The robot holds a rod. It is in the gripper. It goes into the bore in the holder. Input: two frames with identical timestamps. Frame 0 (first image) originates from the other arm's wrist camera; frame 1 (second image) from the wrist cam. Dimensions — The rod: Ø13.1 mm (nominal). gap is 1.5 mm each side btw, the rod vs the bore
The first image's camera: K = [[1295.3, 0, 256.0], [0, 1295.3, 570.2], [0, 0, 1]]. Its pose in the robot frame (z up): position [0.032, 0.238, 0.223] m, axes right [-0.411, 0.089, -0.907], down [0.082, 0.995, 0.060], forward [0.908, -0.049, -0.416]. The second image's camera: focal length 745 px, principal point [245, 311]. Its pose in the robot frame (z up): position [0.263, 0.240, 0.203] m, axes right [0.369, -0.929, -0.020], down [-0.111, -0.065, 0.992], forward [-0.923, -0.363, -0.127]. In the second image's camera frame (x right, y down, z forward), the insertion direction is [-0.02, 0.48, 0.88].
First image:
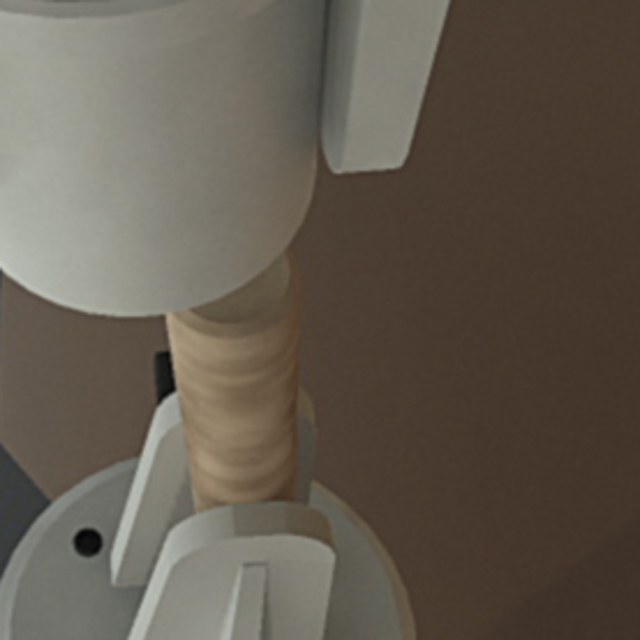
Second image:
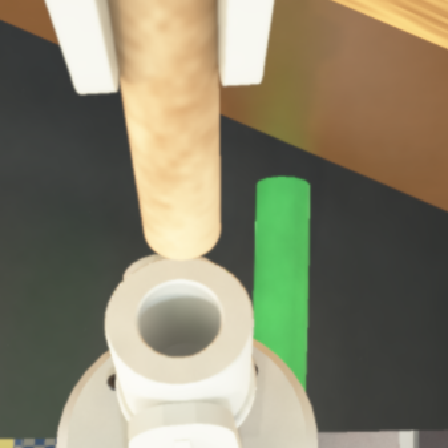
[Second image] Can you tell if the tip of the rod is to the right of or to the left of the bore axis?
Right
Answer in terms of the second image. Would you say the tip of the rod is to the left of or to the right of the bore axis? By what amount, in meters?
Right, 0.002 m
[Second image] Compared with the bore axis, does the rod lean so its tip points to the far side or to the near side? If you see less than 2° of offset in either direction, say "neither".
neither
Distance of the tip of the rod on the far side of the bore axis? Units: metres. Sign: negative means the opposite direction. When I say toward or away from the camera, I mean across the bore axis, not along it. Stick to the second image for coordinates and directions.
0.007
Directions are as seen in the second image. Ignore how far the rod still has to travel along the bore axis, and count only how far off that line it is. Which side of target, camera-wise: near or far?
Far.
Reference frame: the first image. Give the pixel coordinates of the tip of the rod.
[230, 272]
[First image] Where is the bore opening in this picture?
[138, 168]
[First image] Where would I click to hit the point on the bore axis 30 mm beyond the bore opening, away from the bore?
[164, 364]
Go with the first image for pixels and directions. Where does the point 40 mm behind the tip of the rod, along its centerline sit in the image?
[242, 464]
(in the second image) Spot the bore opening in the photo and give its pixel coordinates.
[179, 318]
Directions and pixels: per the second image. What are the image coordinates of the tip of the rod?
[182, 231]
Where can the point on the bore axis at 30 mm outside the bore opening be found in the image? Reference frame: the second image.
[169, 226]
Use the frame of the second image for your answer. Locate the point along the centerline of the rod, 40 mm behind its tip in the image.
[166, 46]
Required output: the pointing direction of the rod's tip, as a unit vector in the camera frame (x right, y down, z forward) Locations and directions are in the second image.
[-0.02, 0.49, 0.87]
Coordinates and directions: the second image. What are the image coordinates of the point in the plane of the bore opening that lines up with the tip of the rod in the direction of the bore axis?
[187, 285]
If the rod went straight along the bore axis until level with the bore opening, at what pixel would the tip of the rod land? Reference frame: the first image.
[224, 140]
